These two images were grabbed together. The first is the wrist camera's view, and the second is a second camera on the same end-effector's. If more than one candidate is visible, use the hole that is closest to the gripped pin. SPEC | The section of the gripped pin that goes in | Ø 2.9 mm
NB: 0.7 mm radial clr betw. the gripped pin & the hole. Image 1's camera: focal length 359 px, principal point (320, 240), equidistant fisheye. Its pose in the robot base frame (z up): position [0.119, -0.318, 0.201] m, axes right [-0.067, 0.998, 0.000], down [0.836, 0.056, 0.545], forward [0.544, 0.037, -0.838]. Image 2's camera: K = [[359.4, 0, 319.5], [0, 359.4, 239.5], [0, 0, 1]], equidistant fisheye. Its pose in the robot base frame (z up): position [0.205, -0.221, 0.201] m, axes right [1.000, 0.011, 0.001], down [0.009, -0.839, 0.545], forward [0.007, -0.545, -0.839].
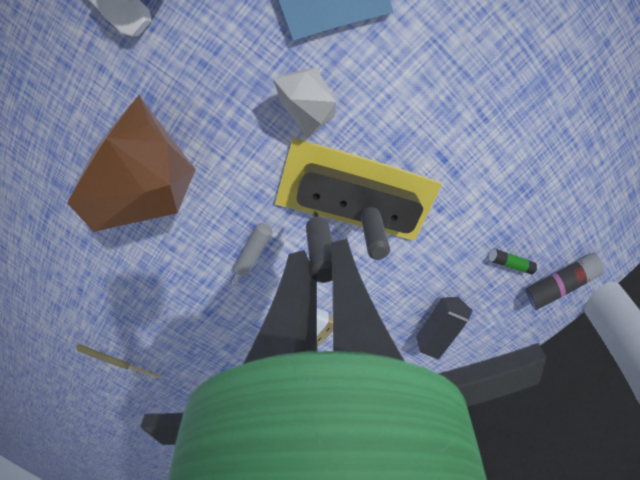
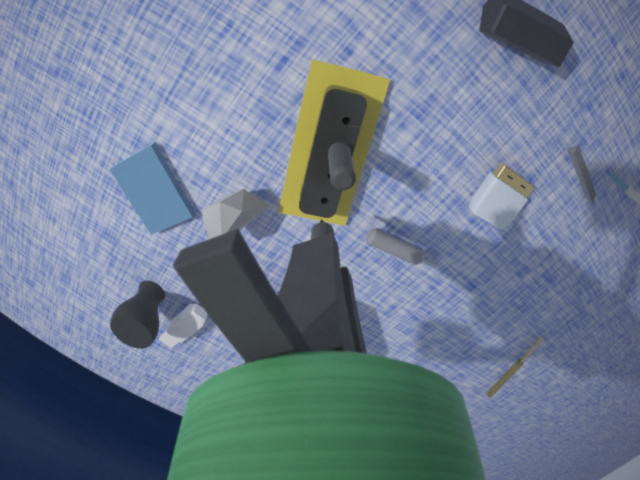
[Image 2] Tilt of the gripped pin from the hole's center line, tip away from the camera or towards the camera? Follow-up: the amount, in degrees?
away, 5.4°
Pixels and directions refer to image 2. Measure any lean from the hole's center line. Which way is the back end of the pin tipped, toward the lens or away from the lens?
Toward the lens
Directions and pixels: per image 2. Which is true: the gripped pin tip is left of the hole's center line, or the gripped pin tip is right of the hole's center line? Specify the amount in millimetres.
left, 1.7 mm
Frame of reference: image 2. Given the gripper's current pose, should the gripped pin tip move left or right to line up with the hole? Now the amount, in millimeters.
right, 1.7 mm
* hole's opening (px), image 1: (316, 196)
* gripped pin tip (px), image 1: (314, 211)
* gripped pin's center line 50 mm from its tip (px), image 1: (325, 272)
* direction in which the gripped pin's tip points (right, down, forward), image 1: [-0.09, -0.56, 0.82]
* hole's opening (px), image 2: (324, 200)
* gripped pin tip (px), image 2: (321, 219)
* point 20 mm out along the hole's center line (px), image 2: (325, 218)
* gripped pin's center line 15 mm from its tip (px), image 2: (322, 232)
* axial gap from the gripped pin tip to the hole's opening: 20.1 mm
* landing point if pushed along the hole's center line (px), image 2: (321, 201)
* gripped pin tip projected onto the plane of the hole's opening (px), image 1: (315, 194)
